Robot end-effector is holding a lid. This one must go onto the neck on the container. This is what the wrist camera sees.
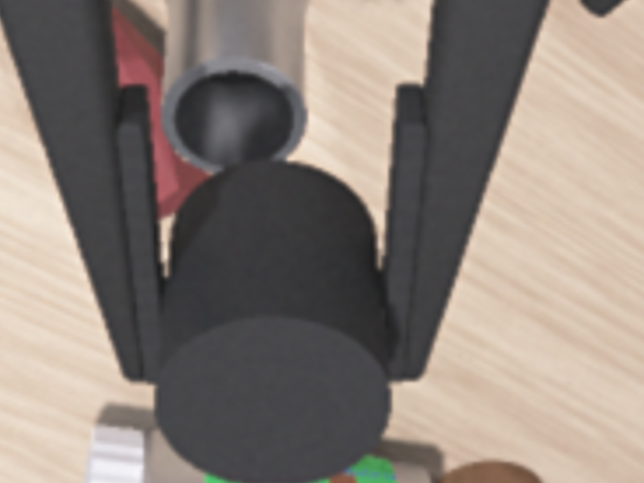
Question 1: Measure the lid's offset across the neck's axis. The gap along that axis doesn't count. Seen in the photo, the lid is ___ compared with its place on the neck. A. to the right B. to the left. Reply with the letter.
A
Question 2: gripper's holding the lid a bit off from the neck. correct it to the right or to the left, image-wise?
to the left
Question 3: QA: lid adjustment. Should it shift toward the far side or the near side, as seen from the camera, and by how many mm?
Near side, 1.2 mm
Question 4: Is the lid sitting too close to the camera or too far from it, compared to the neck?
Too far
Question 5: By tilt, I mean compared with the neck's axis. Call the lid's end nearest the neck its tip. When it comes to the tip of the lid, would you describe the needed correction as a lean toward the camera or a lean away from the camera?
Toward
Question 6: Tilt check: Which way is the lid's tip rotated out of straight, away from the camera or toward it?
The tip is rotated 6° away from the camera.
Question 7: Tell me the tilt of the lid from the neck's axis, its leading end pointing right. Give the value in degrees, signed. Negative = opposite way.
0
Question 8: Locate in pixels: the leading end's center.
(273, 245)
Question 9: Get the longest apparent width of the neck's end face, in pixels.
147
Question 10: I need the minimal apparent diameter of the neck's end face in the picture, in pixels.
118
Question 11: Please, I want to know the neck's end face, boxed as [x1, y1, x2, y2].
[160, 59, 307, 178]
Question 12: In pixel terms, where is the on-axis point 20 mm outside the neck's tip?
(231, 242)
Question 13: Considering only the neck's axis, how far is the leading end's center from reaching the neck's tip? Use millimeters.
19.1 mm
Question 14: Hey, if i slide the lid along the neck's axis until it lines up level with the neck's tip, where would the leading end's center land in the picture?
(272, 130)
